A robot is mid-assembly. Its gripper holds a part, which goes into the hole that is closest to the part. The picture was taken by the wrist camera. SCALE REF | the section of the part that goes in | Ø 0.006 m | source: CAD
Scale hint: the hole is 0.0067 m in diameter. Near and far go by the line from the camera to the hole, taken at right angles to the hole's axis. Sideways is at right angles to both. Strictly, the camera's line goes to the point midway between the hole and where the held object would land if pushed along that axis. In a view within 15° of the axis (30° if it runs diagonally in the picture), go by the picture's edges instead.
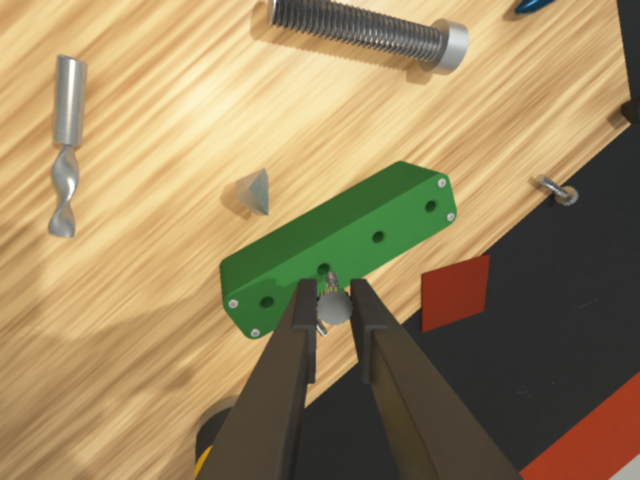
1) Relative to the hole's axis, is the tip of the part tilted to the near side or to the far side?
far side
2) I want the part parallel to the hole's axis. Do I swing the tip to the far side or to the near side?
near side
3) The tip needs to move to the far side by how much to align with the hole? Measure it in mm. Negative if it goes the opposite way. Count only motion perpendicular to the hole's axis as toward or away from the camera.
-0.6
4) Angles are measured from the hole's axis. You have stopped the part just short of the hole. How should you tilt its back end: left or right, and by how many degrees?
Right, 9°
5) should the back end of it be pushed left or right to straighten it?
right
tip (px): (331, 276)
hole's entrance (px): (324, 270)
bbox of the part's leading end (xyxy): [325, 271, 336, 282]
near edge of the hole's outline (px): (321, 265)
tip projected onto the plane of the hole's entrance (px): (326, 269)
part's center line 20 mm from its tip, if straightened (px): (346, 297)
